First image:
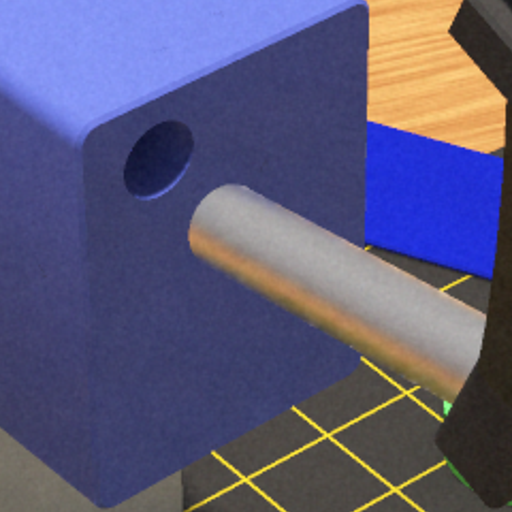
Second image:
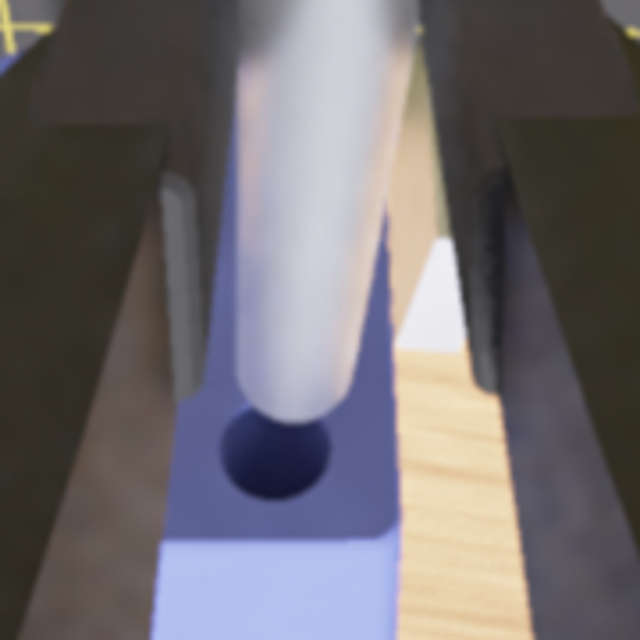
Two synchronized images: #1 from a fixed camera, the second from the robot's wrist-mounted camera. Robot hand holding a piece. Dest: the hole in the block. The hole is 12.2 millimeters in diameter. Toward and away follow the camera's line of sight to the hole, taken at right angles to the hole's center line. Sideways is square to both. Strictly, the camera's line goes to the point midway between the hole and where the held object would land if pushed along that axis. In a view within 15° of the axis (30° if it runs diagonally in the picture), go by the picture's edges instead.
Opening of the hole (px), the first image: x=159, y=160
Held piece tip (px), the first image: x=225, y=225
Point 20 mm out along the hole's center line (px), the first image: x=254, y=228
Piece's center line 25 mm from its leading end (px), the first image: x=339, y=288
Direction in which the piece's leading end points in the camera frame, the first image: [-0.68, -0.36, 0.64]
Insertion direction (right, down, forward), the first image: [-0.72, -0.50, 0.48]
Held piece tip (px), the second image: x=294, y=362
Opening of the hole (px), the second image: x=275, y=447
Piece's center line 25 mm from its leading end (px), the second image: x=304, y=265
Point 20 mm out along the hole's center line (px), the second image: x=268, y=348
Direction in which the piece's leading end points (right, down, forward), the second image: [-0.04, 0.58, 0.82]
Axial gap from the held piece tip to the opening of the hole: 17.0 mm
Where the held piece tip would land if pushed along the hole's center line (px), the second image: x=298, y=446
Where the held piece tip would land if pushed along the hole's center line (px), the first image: x=144, y=167
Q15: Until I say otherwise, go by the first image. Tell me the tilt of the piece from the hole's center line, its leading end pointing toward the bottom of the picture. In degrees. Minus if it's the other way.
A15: 4.8
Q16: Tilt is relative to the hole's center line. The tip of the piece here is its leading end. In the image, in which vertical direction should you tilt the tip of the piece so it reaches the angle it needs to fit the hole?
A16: Up
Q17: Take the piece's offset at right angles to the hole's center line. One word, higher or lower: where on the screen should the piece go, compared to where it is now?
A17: higher
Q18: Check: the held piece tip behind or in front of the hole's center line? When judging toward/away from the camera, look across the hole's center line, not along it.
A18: In front
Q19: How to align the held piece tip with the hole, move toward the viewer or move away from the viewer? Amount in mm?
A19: 1.5 mm away
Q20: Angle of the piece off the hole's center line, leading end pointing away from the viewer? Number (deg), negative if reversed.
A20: 11.2
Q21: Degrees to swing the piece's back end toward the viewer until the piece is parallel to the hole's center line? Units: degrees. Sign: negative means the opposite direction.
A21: -11.2
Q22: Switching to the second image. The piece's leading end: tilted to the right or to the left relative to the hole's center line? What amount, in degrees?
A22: 2.6° left
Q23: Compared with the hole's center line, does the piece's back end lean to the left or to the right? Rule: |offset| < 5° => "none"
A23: none
